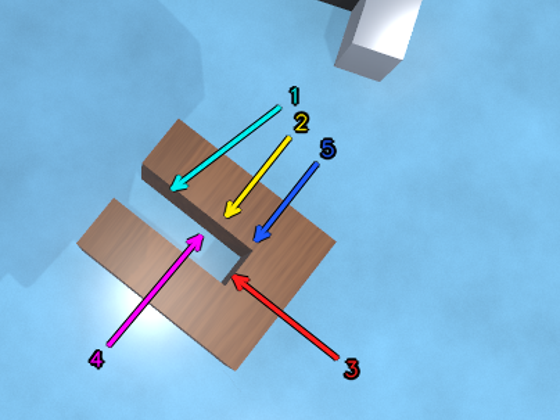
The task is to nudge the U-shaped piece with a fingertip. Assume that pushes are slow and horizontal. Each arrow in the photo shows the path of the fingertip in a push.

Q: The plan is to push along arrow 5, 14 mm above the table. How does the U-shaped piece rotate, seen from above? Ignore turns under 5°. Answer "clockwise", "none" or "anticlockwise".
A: clockwise

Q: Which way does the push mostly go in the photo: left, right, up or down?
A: down

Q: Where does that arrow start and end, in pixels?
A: From (316, 164) to (256, 239)
